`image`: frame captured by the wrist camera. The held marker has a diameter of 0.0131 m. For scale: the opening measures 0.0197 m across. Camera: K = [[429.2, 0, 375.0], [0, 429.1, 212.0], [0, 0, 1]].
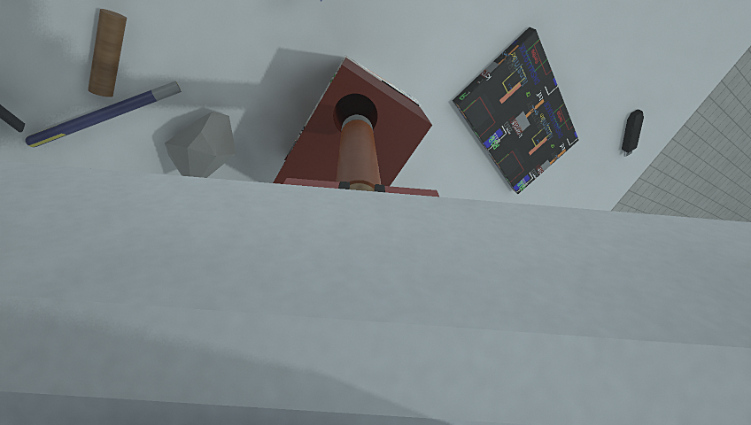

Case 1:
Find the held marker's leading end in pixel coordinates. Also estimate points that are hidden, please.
[357, 129]
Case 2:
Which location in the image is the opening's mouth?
[355, 116]
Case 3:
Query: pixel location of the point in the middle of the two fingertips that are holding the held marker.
[359, 220]
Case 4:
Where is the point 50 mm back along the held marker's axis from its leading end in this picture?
[358, 169]
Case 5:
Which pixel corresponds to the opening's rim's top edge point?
[355, 93]
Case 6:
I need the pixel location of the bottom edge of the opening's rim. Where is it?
[355, 138]
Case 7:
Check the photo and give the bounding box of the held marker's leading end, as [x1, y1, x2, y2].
[344, 116, 370, 142]
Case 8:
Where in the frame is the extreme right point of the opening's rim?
[377, 116]
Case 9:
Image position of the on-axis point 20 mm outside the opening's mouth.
[354, 126]
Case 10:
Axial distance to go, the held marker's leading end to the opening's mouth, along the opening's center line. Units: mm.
Unclear from nearly end-on: about 6 to 27 mm. A look from the side would settle it.
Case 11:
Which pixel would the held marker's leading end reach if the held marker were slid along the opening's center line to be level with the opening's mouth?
[357, 124]
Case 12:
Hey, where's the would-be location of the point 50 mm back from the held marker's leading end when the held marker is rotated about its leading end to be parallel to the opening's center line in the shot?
[355, 165]
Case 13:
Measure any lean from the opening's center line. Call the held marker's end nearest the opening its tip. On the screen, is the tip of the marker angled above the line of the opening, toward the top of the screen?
Yes
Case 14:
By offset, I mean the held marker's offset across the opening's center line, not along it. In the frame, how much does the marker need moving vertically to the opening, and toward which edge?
3.5 mm, toward the top edge
